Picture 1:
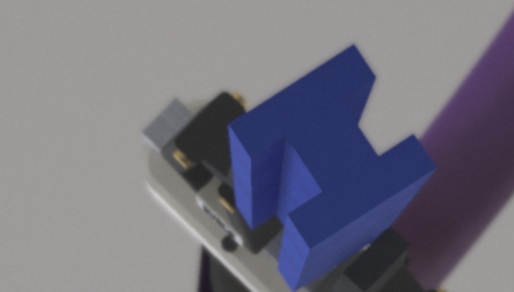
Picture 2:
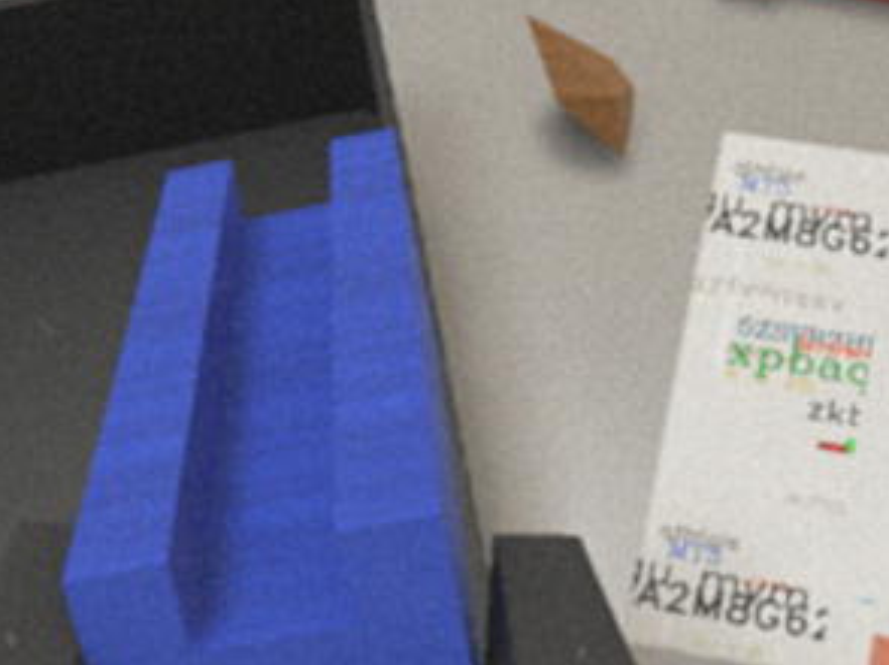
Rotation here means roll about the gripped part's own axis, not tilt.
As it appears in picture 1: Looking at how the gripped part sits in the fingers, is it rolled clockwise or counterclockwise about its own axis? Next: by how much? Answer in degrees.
clockwise, 13°

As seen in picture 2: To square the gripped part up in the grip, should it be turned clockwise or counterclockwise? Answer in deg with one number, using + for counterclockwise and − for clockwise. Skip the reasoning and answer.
-13

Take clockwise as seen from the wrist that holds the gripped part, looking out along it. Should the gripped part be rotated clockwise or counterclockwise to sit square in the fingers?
clockwise

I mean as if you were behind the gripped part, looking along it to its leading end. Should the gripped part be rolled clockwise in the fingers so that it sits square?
yes
